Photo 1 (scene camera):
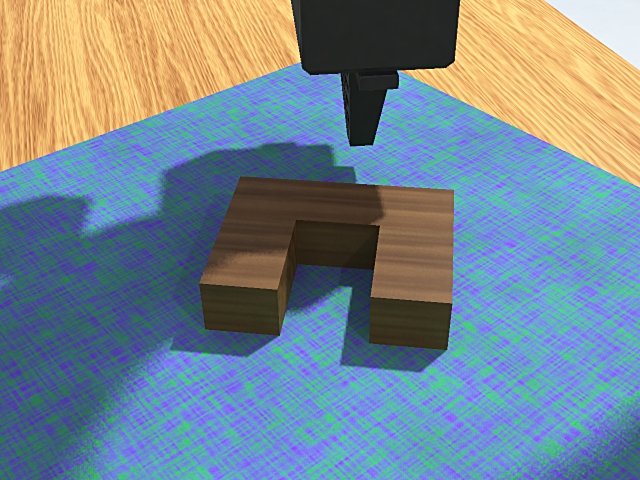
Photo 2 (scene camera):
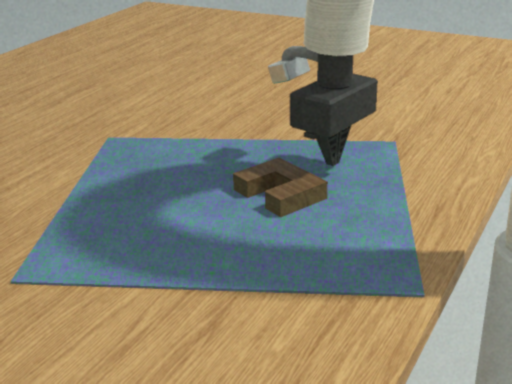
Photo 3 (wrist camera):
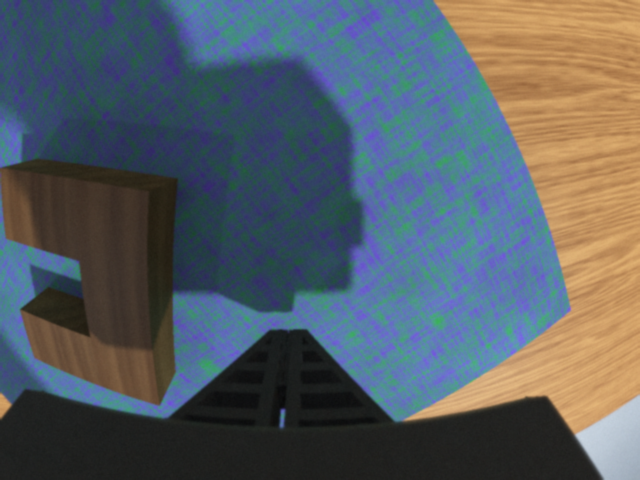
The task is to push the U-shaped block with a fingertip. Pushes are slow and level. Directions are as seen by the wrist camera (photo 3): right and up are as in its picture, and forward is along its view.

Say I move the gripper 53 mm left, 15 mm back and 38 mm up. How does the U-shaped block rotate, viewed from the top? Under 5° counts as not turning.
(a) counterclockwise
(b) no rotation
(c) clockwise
a

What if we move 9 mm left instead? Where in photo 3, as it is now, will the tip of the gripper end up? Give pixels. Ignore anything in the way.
(264, 341)

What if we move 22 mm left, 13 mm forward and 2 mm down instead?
(235, 334)
